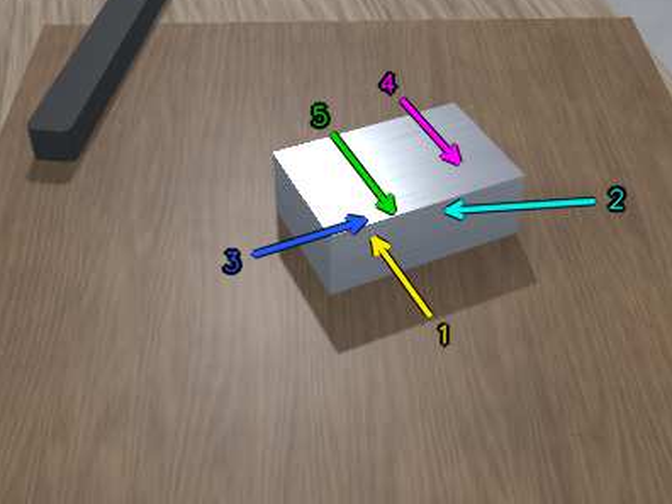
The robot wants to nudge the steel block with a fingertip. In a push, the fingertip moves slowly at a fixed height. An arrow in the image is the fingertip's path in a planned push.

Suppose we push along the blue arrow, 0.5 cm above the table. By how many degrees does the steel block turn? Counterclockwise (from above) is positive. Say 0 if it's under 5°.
0
